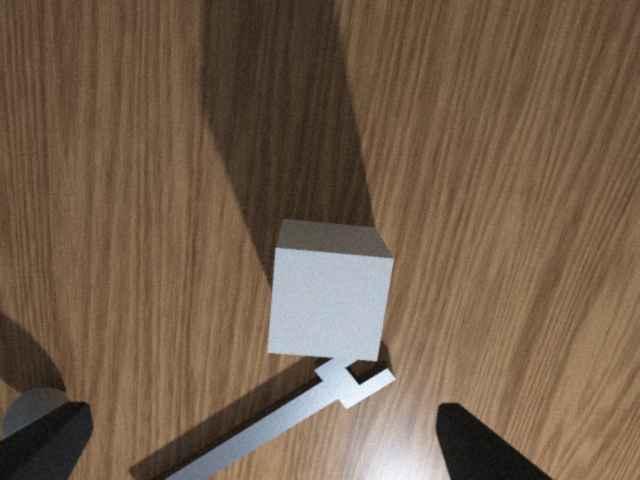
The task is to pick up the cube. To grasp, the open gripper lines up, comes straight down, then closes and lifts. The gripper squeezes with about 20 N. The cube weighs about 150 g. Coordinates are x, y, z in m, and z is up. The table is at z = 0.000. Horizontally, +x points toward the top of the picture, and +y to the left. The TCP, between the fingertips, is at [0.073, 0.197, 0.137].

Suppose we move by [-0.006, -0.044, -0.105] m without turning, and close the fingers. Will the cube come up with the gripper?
No.
